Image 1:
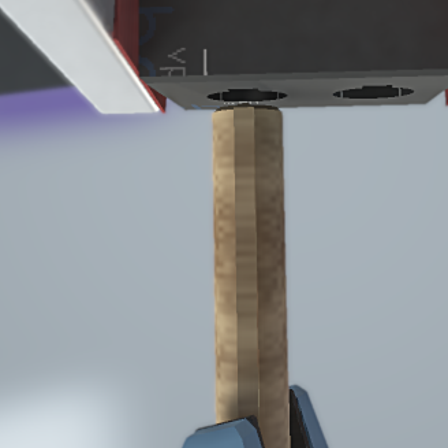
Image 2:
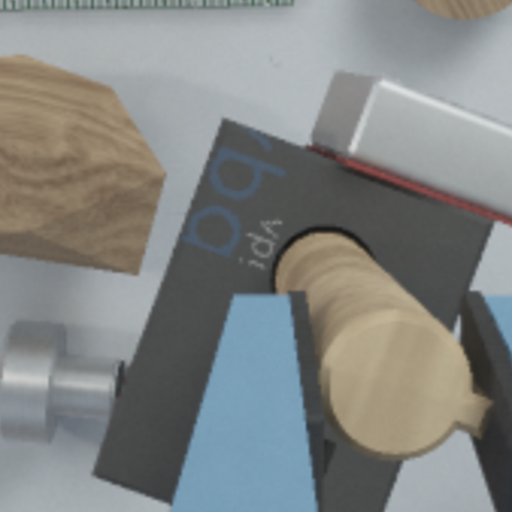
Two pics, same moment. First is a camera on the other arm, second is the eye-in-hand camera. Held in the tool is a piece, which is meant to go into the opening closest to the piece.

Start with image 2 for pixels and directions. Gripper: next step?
It's lined up and straight, so guide it straight in.

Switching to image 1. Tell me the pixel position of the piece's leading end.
[247, 108]

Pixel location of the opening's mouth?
[247, 96]

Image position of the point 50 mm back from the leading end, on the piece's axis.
[252, 398]

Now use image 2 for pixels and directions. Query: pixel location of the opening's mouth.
[325, 279]

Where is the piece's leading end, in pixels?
[324, 280]

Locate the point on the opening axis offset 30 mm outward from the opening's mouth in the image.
[345, 312]

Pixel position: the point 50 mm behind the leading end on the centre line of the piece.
[369, 347]

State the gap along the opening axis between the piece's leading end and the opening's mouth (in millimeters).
2.2 mm

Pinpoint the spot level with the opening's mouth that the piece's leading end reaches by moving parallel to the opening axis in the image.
[322, 278]

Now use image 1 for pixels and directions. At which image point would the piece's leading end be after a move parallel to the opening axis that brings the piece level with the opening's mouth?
[247, 96]

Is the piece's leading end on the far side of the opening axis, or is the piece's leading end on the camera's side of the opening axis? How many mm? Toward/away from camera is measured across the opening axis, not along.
Far side, 0.3 mm
